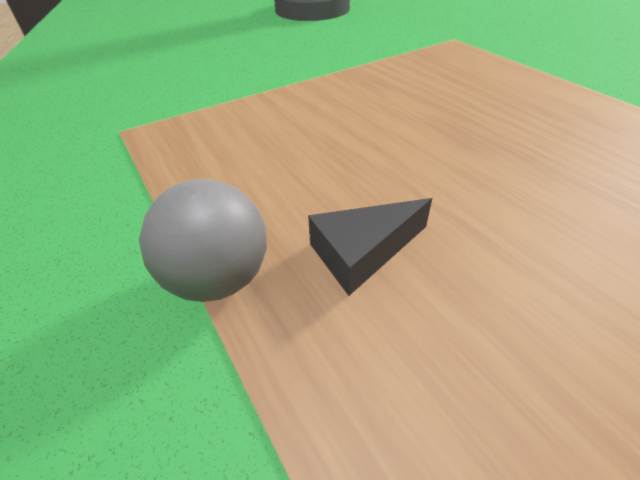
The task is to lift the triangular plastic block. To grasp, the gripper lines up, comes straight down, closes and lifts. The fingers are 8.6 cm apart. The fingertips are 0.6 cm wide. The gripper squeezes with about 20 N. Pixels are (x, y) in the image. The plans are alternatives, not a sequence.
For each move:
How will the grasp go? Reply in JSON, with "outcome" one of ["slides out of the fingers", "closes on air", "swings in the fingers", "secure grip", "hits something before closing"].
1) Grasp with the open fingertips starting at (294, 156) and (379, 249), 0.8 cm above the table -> {"outcome": "hits something before closing"}
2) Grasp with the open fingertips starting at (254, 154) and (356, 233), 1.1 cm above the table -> {"outcome": "hits something before closing"}
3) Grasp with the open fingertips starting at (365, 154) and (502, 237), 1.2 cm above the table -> {"outcome": "closes on air"}
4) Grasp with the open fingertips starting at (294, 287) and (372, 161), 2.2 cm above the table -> {"outcome": "closes on air"}
